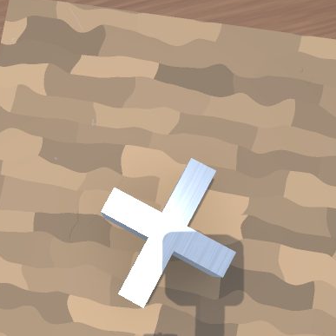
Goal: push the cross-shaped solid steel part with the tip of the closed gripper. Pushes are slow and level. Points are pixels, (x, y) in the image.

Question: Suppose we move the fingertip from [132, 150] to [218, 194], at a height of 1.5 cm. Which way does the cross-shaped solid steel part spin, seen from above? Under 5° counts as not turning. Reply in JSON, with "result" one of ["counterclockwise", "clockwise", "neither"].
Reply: {"result": "clockwise"}
